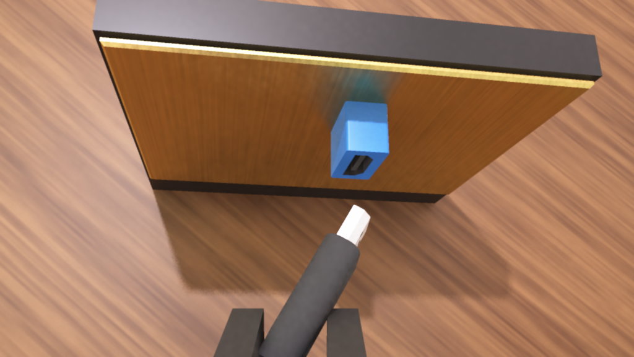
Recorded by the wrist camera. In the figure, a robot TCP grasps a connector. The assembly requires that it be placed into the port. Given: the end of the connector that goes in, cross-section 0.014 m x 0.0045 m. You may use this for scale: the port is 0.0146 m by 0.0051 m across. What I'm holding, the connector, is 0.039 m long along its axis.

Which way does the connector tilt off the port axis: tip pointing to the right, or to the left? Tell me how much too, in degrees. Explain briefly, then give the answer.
Tip at (360, 219)
30 mm back along its center line: (296, 329)
If it were straight, that would be at (363, 349)
The difference has a component of 65.3 px to the left
At about 4.48 px/mm, that's 65.3 / 4.48 = 14.6 mm
Its back end leans asin(14.6 / 30) = 29° that way, so its tip points to the right
Answer: 29° right
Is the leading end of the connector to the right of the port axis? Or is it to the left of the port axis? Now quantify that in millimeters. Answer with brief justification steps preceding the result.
Tip at (360, 219), port at (358, 166)
Gap along the axis ≈ 13.7 mm
Pushed straight in, it lands at (358, 166)
Its miss has a component of 0.5 px to the right
Scale that way ≈ 4.02 px/mm
Offset = 0.5 / 4.02 = 0.1 mm
Answer: 0.1 mm right
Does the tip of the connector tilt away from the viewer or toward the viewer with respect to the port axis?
Away
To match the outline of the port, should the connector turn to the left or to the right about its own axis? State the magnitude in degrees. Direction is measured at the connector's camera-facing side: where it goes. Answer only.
10° right
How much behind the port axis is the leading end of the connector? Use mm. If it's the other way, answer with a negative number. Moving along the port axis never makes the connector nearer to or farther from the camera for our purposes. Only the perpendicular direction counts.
0.1
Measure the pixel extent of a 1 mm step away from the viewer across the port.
1.4
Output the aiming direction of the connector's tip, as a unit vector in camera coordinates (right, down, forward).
[0.50, -0.78, 0.38]
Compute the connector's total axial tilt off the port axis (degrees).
30
